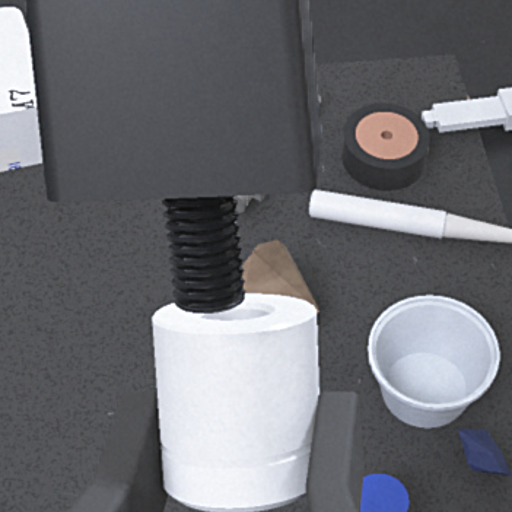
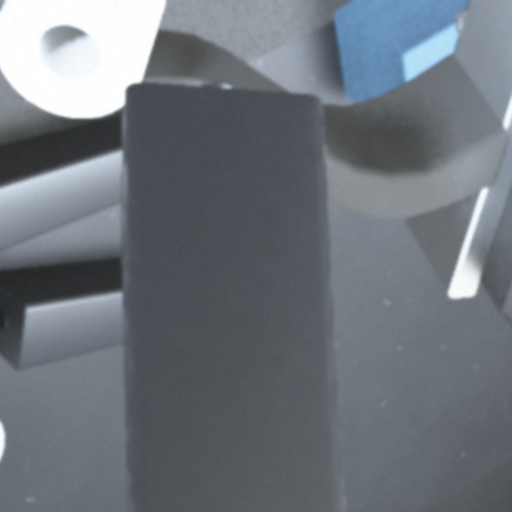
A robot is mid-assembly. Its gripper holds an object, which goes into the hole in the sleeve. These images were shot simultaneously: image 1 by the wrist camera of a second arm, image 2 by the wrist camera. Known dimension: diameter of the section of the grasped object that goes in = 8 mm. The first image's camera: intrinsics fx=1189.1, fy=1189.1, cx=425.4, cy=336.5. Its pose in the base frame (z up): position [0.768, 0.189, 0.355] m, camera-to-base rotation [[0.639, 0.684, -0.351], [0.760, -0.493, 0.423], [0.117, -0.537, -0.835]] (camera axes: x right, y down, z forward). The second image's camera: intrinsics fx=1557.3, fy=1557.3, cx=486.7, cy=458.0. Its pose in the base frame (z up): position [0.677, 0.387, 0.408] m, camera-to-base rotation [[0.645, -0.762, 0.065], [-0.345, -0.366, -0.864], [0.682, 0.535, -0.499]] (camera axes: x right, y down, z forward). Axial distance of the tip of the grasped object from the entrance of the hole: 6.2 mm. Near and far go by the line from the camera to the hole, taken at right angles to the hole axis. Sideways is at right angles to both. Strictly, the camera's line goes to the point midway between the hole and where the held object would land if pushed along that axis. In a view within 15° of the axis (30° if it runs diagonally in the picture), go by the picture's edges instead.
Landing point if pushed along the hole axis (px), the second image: (222, 80)
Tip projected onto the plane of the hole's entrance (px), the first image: (213, 356)
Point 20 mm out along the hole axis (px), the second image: (39, 132)
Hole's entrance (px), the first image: (234, 310)
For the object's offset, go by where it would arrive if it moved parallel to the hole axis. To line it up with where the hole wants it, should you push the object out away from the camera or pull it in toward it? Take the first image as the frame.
Push out
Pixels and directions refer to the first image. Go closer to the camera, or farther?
Farther.
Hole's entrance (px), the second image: (68, 55)
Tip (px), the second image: (217, 103)
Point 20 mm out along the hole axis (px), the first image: (226, 154)
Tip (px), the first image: (210, 301)
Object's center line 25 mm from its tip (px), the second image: (221, 212)
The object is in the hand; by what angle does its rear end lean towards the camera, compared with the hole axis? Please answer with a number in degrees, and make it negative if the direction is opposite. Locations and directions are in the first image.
8.3
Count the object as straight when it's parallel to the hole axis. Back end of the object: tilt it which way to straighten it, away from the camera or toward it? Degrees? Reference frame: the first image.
Away from the camera, 8.3°
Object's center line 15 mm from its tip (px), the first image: (196, 167)
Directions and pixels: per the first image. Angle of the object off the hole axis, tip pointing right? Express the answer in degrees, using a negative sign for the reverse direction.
2.1
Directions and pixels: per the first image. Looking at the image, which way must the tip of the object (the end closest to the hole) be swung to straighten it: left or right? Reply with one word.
left
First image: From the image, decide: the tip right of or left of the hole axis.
Left
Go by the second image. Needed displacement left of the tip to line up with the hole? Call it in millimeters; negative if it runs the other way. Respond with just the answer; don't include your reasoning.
21
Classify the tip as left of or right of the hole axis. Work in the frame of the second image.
Right
